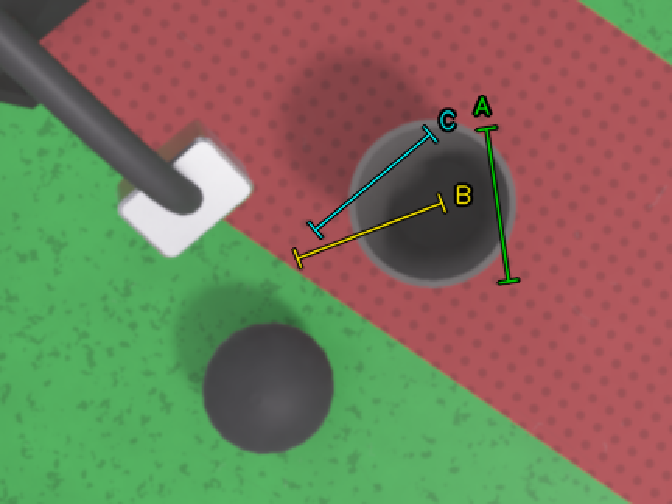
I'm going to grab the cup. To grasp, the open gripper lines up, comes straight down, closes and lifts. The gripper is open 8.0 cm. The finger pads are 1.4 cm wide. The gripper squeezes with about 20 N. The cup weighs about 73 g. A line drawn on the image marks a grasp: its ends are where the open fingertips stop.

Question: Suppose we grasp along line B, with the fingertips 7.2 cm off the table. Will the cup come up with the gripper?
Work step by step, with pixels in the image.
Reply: Open fingertips: (297, 258) and (441, 203)
Way in: clear.
The fingers overlap it by 2.1 cm from their tips.
Width at the pads: 0.6 cm
Once gripped, the pads press on it about 15° from head-on.
Weight: about 73 g
Center of mass: (435, 203), 3.9 cm horizontally from the middle of where it's gripped
The pads can hold that.
Answer: Yes.
